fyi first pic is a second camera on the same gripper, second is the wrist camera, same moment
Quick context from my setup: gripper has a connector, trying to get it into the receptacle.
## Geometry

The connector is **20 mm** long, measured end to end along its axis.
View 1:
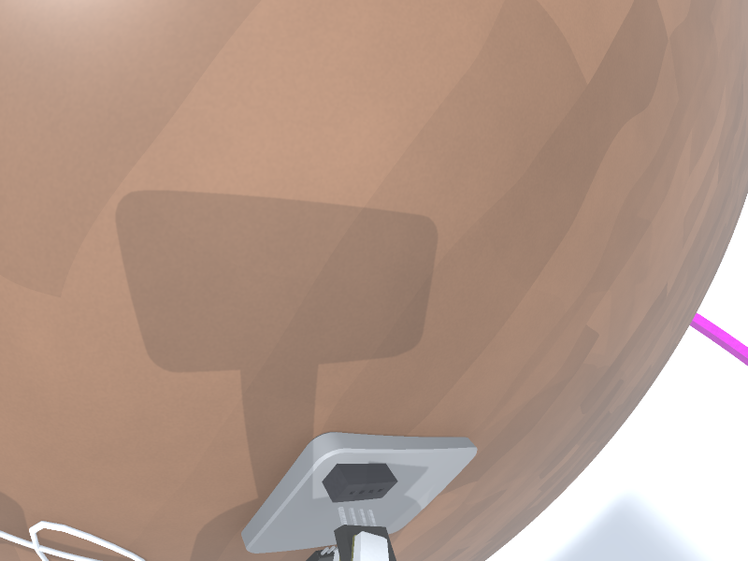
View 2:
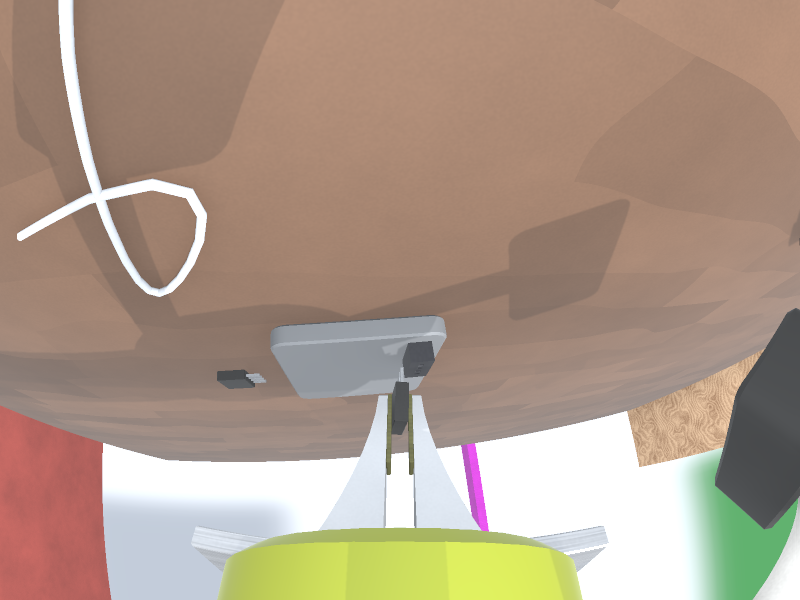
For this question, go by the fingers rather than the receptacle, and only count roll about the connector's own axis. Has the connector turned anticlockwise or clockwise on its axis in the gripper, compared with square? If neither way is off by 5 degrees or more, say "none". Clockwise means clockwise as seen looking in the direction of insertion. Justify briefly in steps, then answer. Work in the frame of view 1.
Across its tip, its midline runs from [339, 507] to [370, 510]
Square in the fingers, that would run from [337, 508] to [372, 509]
So it's rolled about 7° clockwise
So: clockwise

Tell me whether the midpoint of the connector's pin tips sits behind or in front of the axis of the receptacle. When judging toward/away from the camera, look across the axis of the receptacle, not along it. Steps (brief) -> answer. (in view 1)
View 1: tip at [355, 509], receptacle at [366, 492]
View 2: tip at [400, 374], receptacle at [418, 369]
Let g be the gap along the axis, d the offset away from view 1's camera, and s the offset to the right in view 1
s ≈ -5.2 mm
In view 1 it looks 2.9 mm out along the axis: 0.92 g + 0.39 d + 0.01 s = 2.9
In view 2 it looks -6.9 mm across the axis (right is positive): -0.8 d + 0.61 s = -6.9
Solving: g = 1.2 mm, d = 4.7 mm
So: behind

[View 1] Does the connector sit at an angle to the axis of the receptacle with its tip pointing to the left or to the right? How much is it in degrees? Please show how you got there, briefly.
Tip at [355, 509]
10 mm back along its center line: [363, 540]
If it were straight, that would be at [372, 537]
The difference has a component of 8.8 px to the left
At about 3.67 px/mm, that's 8.8 / 3.67 = 2.4 mm
Its tail end leans asin(2.4 / 10) = 14° that way, so its tip points to the right
So: 14 degrees right

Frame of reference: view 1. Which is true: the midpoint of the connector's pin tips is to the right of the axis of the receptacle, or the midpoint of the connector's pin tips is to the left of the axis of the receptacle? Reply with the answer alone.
left
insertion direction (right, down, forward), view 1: [-0.47, -0.46, 0.76]
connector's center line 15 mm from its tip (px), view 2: [398, 413]
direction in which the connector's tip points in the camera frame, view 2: [0.03, -0.79, 0.61]
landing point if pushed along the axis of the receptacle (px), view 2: [399, 371]
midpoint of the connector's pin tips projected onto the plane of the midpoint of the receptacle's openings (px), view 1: [353, 506]
